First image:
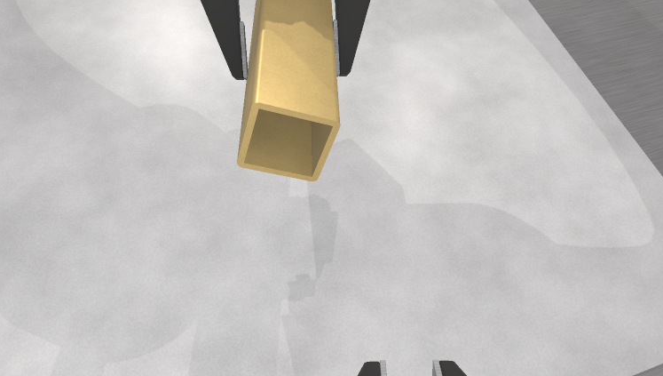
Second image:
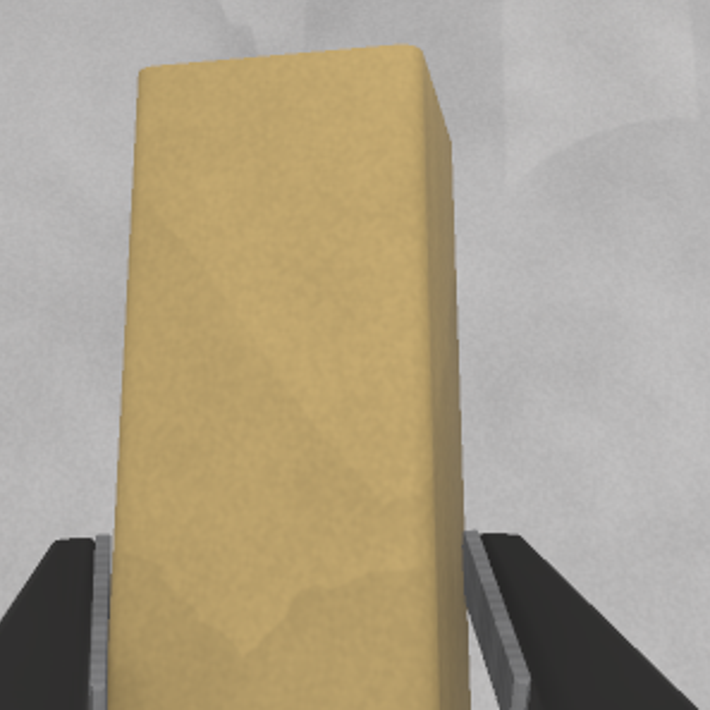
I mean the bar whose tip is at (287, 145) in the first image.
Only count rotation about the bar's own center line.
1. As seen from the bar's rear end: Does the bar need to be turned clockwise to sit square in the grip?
yes
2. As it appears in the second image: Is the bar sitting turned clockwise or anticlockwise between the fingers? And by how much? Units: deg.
anticlockwise, 17.4 deg
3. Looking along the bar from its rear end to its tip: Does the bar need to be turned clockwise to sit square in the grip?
yes
